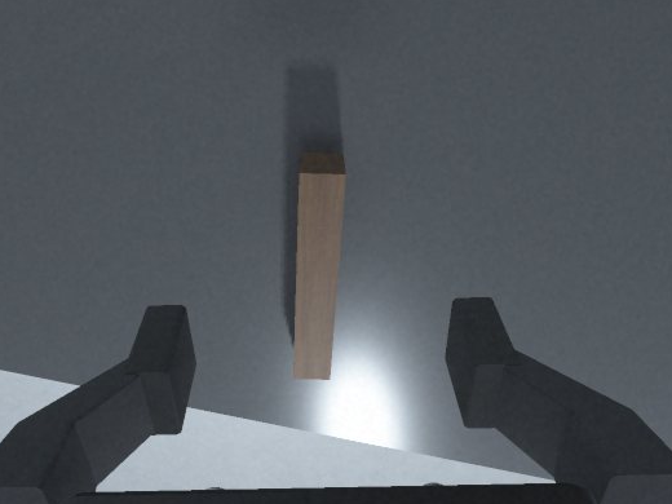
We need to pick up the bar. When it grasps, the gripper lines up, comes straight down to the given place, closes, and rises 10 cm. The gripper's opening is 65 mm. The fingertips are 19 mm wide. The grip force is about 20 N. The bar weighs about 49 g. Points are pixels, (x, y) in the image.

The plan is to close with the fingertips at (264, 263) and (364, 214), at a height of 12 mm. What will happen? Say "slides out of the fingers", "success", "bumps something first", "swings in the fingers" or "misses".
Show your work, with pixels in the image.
Way in: clear.
The fingers overlap it by 12 mm from their tips.
Width at the pads: 37 mm
Once gripped, the pads press on it head-on.
Weight: about 49 g
Center of mass: (316, 275), 27 mm horizontally from the middle of where it's gripped
The pads can hold that.
Answer: success
